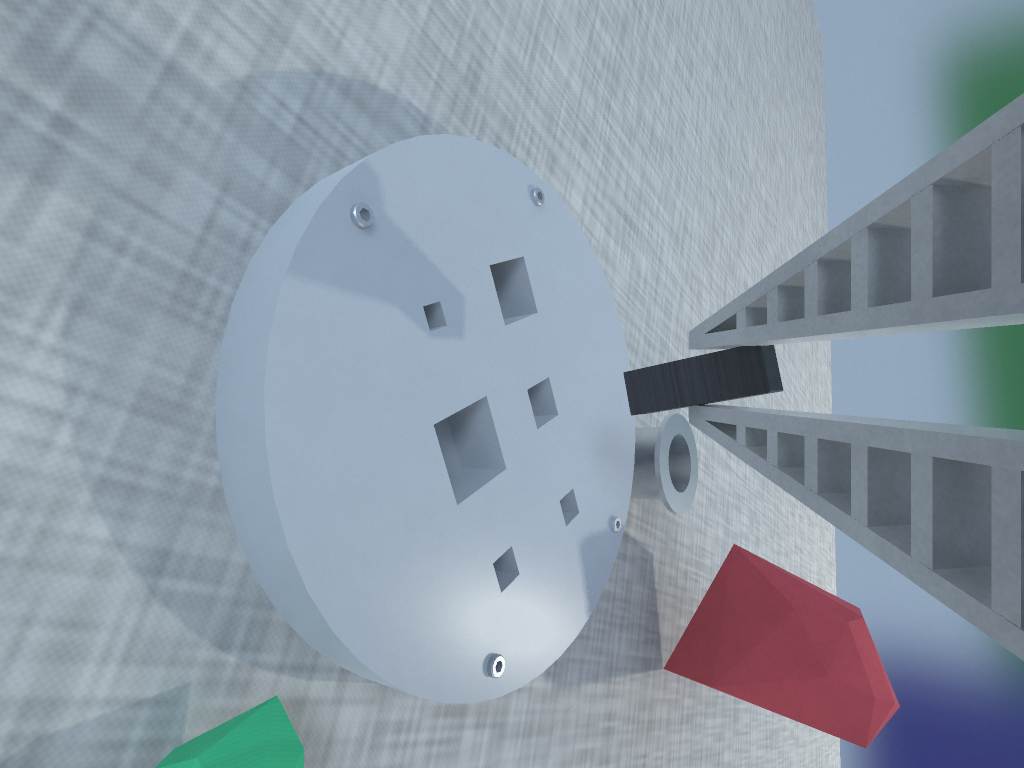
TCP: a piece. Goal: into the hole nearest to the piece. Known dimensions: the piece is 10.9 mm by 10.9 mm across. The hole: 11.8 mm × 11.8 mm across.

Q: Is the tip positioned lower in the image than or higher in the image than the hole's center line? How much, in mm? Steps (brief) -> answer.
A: Tip at (636, 393), hole at (543, 402)
Gap along the axis ≈ 29.3 mm
Pushed straight in, it lands at (542, 400)
Its miss has a component of 2.3 px toward the top of the picture
Scale that way ≈ 3.49 px/mm
Offset = 2.3 / 3.49 = 0.7 mm
Final answer: Higher, 0.7 mm

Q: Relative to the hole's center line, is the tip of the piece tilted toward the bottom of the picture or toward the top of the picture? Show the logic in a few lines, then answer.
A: Tip at (636, 393)
30 mm back along its center line: (756, 370)
If it were straight, that would be at (760, 384)
The difference has a component of 14.2 px toward the top of the picture
At about 4.48 px/mm, that's 14.2 / 4.48 = 3.2 mm
Its rear end leans asin(3.2 / 30) = 6° that way, so its tip points toward the bottom of the picture
Final answer: Down

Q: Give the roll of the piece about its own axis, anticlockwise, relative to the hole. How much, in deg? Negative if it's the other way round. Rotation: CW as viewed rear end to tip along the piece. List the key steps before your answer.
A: Across its tip, its midline runs from (632, 372) to (640, 414)
Matched to the hole, that would run from (630, 373) to (643, 413)
So it's rolled about 17° clockwise
Final answer: -17

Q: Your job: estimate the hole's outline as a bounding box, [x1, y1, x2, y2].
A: [527, 377, 558, 429]

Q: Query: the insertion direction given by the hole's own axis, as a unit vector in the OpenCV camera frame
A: [-0.79, 0.09, 0.61]

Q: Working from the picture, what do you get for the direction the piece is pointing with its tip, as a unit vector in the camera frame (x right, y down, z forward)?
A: [-0.76, 0.19, 0.62]
